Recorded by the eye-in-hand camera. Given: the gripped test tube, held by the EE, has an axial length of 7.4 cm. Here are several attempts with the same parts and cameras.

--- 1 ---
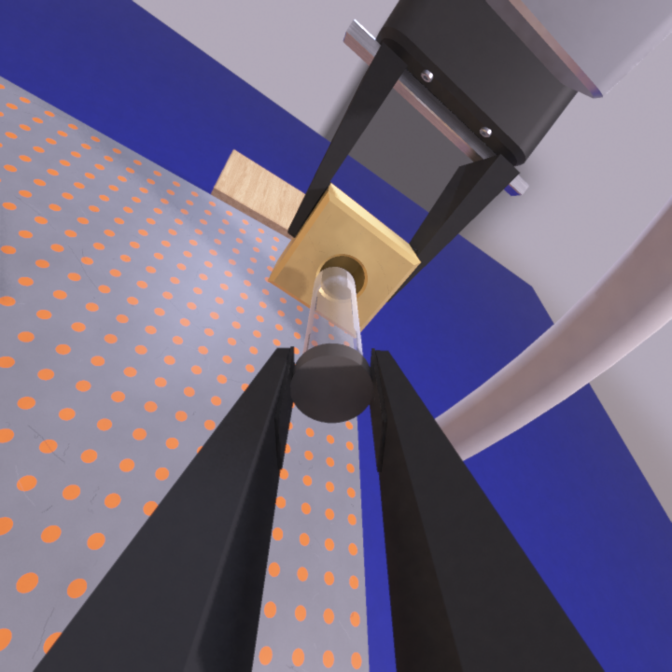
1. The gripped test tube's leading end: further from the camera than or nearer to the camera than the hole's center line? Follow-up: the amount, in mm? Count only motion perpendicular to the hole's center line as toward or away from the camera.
0 mm
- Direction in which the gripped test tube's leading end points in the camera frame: [0.01, -0.47, 0.88]

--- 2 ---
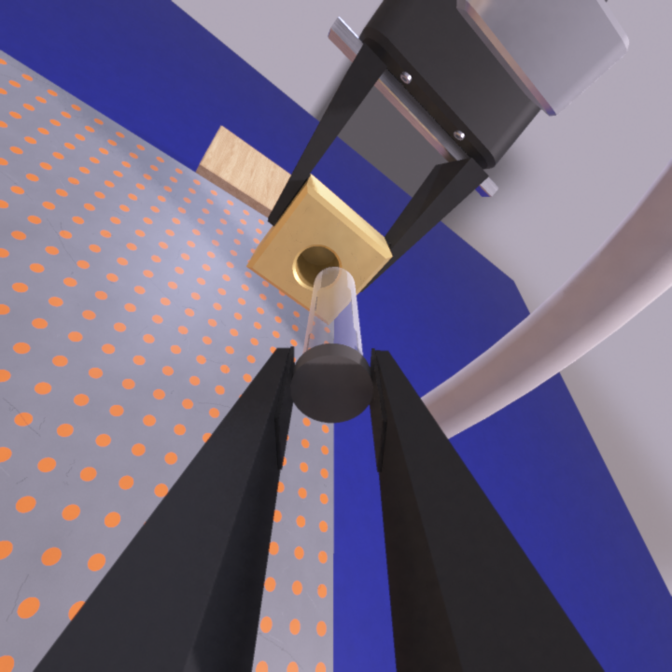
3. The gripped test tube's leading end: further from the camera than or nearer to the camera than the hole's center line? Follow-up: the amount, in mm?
0 mm
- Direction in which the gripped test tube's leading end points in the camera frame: [0.01, -0.47, 0.88]

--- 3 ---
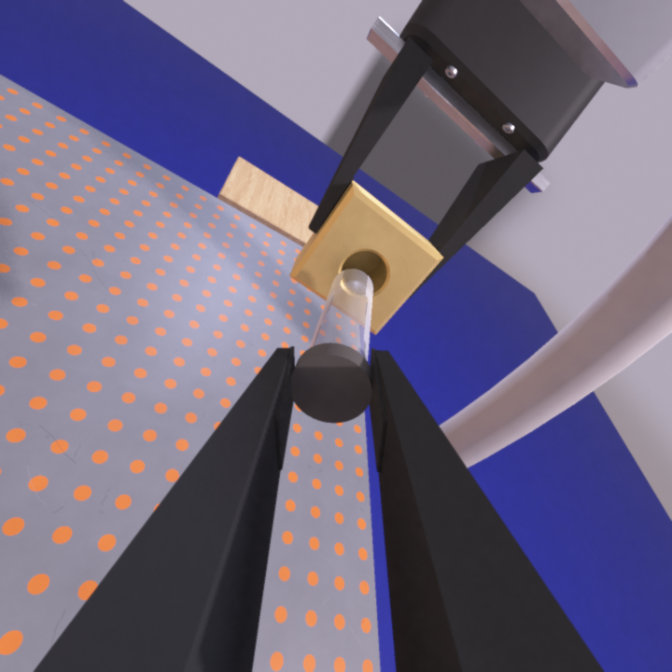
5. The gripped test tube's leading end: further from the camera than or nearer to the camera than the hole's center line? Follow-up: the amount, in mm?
Further, 2 mm
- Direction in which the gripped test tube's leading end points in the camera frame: [0.11, -0.46, 0.88]

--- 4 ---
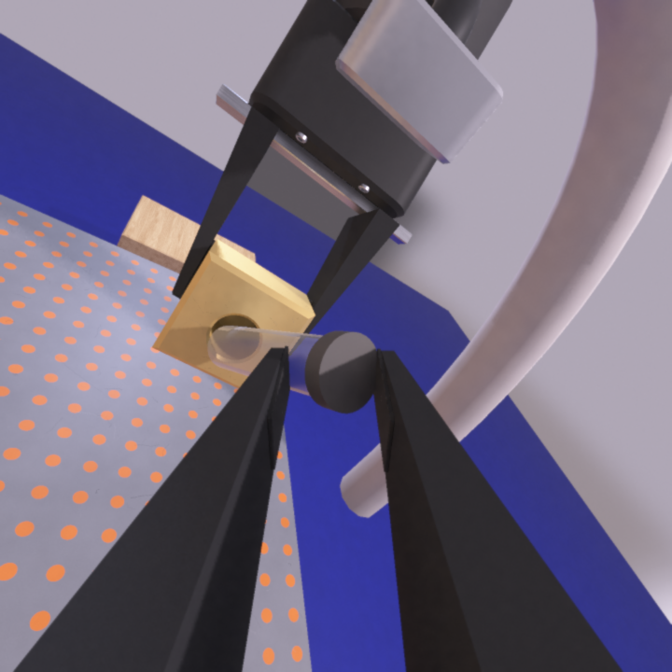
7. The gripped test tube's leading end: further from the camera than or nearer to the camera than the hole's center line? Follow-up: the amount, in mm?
Further, 1 mm
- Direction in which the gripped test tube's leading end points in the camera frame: [-0.64, -0.07, 0.76]

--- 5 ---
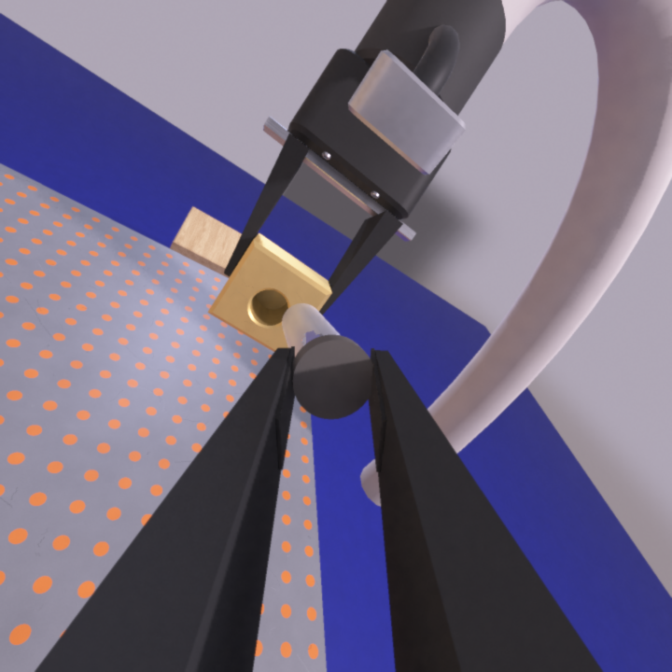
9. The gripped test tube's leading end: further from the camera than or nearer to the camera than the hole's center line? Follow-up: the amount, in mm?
Nearer, 9 mm
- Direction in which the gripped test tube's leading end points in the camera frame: [-0.20, -0.23, 0.95]

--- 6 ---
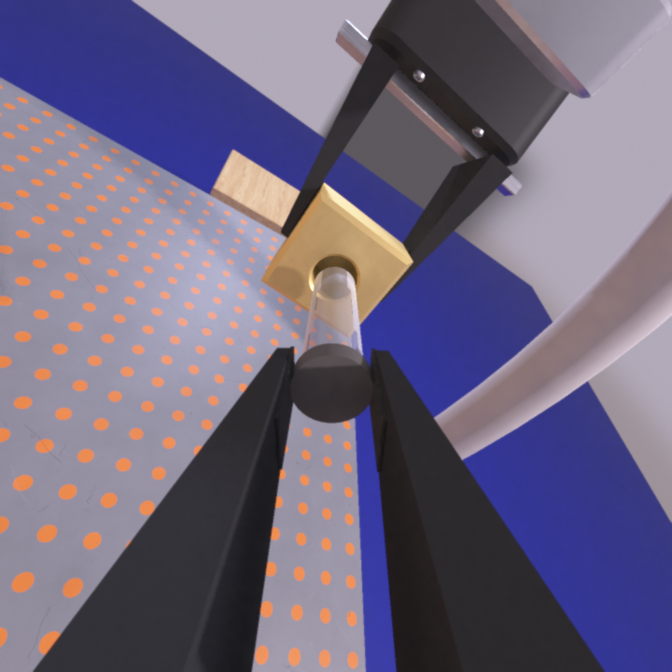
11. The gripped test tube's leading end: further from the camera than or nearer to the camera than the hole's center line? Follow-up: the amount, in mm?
0 mm
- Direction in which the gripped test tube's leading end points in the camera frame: [0.01, -0.47, 0.88]

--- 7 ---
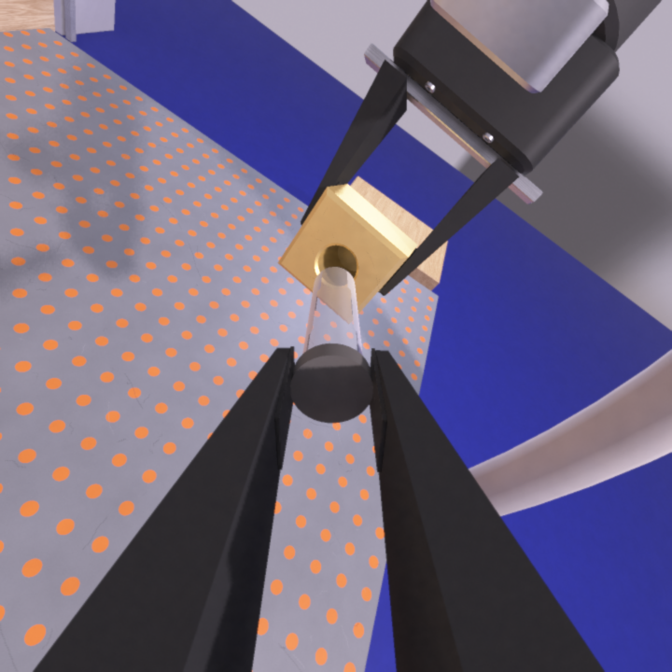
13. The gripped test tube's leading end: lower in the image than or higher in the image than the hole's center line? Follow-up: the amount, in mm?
Lower, 1 mm
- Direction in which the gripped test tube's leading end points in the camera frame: [0.01, -0.47, 0.88]

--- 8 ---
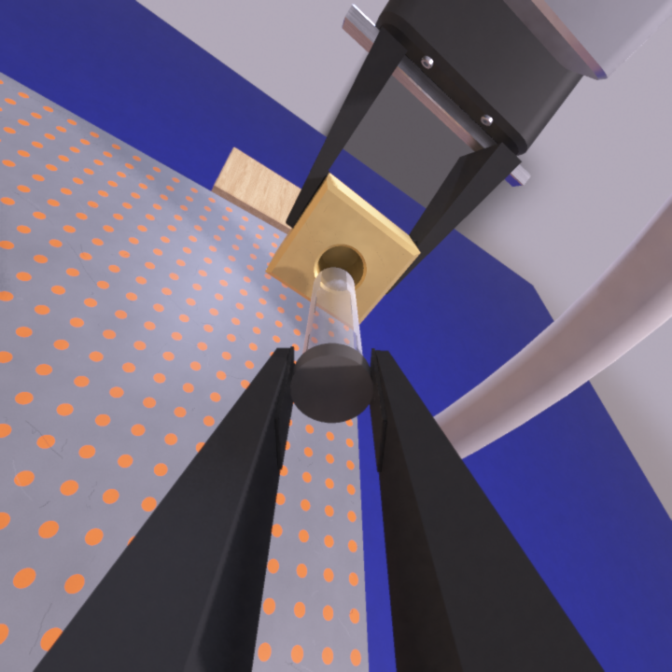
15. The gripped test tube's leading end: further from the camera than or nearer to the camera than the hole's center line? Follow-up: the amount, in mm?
Further, 5 mm
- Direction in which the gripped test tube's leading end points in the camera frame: [0.00, -0.47, 0.88]
